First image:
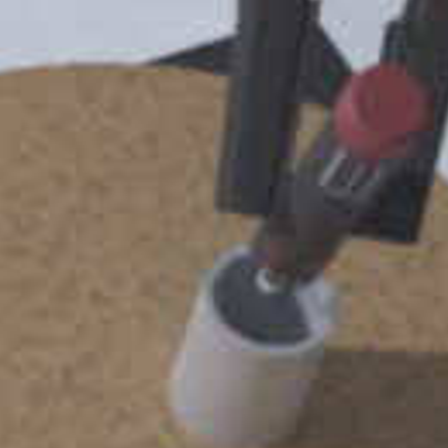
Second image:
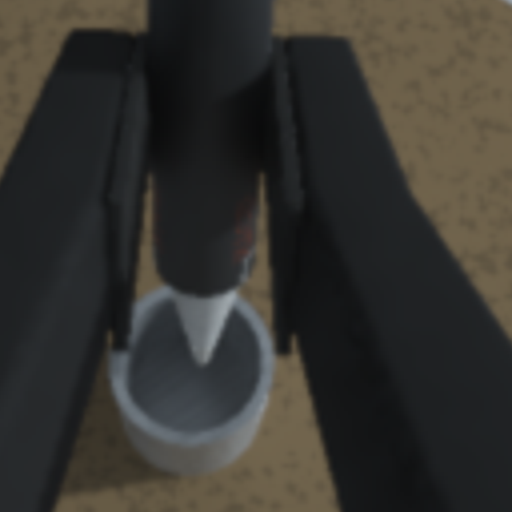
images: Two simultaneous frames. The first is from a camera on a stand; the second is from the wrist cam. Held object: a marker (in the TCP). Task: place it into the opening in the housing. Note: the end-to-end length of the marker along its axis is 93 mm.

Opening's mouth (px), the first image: (269, 299)
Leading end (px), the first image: (264, 288)
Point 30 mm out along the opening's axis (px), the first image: (312, 180)
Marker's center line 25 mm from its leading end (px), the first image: (294, 243)
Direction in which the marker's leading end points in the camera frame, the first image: [-0.23, 0.35, 0.91]
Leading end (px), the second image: (201, 360)
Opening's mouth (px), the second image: (191, 361)
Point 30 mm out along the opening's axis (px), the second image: (192, 293)
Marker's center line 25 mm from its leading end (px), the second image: (204, 230)
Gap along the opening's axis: 2 mm
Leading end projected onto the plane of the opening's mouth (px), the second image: (201, 364)
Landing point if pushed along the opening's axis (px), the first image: (262, 295)
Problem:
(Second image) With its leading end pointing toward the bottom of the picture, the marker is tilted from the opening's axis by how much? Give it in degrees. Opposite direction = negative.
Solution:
+22
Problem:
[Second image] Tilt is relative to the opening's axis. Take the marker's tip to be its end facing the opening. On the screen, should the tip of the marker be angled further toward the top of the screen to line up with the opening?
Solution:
Yes
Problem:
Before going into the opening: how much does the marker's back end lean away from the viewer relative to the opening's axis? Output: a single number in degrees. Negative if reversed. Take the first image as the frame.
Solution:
-21
